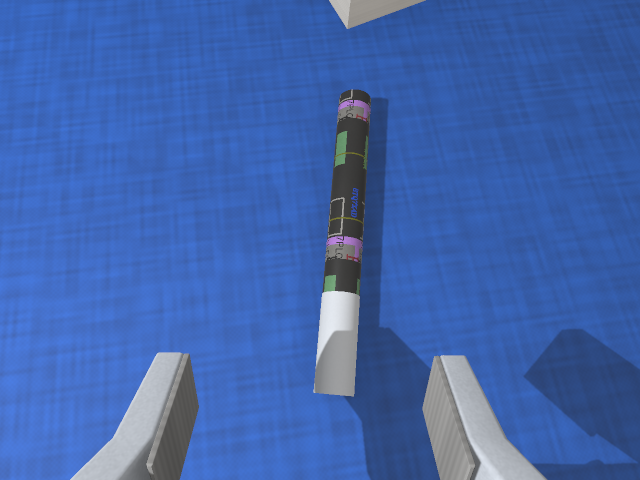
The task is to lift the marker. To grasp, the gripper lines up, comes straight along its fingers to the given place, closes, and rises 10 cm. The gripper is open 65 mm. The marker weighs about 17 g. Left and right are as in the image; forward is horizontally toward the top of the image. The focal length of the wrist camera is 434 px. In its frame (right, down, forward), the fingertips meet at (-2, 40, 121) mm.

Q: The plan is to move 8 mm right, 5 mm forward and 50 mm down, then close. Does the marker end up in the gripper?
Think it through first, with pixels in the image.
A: Open fingertips: (247, 369) and (413, 371)
Their height above the table: 14 mm
Way in: clear.
The fingers overlap it by 8 mm from their tips.
Width at the pads: 16 mm
Once gripped, the pads press on it head-on.
Weight: about 17 g
Center of mass: (345, 230)
The pads can hold that.
Answer: Yes.

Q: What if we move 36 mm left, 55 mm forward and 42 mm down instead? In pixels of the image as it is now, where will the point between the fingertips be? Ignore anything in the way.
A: (224, 242)

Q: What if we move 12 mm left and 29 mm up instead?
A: (259, 379)

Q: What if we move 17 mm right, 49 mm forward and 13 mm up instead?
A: (371, 201)

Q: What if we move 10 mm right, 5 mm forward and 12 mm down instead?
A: (345, 366)

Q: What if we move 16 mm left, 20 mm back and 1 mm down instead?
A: (251, 462)

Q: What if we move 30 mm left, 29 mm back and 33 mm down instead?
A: (219, 475)
